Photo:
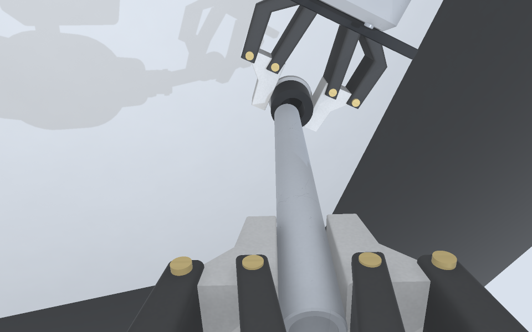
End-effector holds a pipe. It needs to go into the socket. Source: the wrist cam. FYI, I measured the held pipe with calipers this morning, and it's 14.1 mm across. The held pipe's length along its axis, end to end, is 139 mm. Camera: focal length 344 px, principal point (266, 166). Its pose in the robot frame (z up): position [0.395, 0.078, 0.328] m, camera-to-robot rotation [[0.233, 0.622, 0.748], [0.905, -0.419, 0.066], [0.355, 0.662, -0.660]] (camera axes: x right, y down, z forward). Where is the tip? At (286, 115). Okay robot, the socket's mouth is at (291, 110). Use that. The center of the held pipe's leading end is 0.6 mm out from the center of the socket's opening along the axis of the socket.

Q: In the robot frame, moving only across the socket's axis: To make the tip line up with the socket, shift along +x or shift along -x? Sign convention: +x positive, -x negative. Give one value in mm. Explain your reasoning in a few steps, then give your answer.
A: Move right ≈ 3.3 mm, along [0.09, 0.94, 0.32]
Move farther from the camera ≈ -2.7 mm, along [0.94, -0.19, 0.29]
x: 3.3 × 0.09 + -2.7 × 0.94 = -2.2 mm
So: -2.2
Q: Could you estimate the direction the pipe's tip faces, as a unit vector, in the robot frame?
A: [0.39, 0.26, -0.88]
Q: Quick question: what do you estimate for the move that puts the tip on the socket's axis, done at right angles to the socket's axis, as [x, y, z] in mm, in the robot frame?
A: [-2.3, 3.7, 0.3]
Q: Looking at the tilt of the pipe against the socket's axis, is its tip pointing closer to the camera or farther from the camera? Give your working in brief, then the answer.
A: Tip at (286, 115)
50 mm back along its center line: (291, 152)
If it were straight, that would be at (291, 158)
The difference has a component of 6.0 px closer to the camera
At about 2.01 px/mm, that's 6.0 / 2.01 = 3.0 mm
Its rear end leans asin(3.0 / 50) = 3° that way, so its tip points farther from the camera
So: Farther
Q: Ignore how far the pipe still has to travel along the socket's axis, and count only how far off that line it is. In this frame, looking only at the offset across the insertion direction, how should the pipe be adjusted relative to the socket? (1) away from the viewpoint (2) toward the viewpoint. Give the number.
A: 2
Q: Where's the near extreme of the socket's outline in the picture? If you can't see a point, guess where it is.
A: (290, 97)
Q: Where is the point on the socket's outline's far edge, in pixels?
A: (293, 122)
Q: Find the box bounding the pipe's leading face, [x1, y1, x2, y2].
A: [274, 103, 299, 127]
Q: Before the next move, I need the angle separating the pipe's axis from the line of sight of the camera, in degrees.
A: 19°
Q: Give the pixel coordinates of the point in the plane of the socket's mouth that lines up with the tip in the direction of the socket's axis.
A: (286, 115)
